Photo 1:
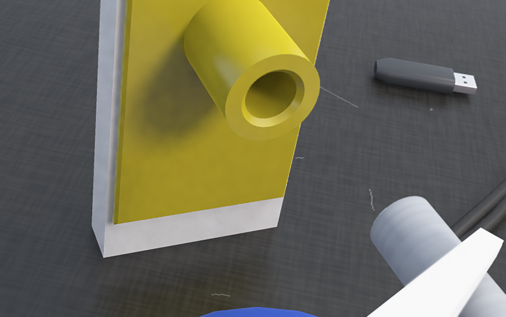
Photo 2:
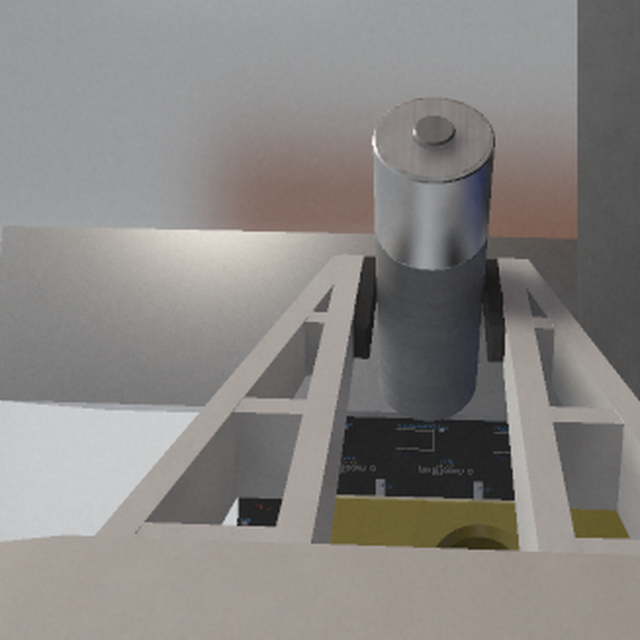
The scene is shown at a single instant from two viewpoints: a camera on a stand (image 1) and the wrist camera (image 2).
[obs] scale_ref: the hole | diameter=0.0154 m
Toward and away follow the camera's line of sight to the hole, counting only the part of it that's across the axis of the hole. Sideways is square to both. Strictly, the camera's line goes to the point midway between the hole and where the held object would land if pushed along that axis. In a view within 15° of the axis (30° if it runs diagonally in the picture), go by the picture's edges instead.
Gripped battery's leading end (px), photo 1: [399, 221]
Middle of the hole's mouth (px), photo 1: [273, 98]
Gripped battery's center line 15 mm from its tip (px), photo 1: [438, 271]
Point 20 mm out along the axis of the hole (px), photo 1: [305, 142]
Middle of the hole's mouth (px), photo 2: [480, 571]
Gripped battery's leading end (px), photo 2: [427, 380]
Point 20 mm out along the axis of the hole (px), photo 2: [485, 518]
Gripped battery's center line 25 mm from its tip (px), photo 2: [430, 272]
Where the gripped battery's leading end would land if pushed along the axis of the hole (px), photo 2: [423, 570]
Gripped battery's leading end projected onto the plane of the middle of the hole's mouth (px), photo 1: [279, 66]
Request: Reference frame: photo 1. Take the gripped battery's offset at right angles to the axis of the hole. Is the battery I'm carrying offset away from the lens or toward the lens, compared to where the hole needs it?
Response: It's offset toward the lens.
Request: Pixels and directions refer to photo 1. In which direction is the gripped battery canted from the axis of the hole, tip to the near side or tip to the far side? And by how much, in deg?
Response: 0.5 degrees to the near side
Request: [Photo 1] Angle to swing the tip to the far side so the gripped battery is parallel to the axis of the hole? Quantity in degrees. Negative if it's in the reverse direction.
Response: 0.5
